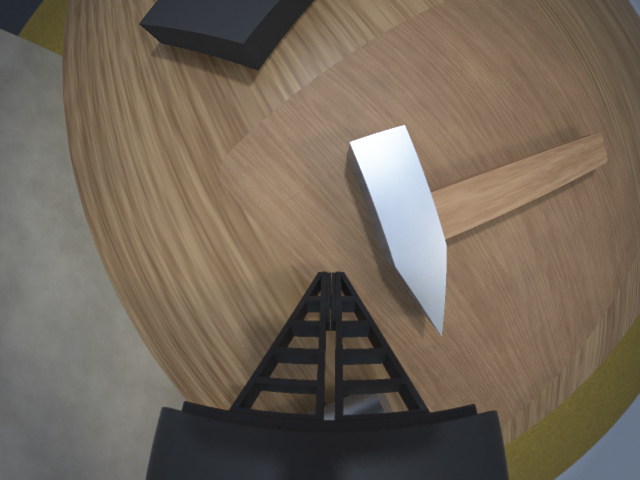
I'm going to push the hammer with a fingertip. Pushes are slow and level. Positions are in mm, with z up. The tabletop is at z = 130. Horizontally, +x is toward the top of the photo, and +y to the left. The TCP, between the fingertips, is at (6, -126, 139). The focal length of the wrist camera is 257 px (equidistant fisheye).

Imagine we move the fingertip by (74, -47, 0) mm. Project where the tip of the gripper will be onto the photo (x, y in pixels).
(419, 139)

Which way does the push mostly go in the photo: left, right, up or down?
up

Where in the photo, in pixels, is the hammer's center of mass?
(421, 213)

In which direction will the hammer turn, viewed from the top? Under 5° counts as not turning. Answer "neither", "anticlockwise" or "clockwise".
clockwise

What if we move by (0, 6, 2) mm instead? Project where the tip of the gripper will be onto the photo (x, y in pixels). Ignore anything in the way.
(318, 278)
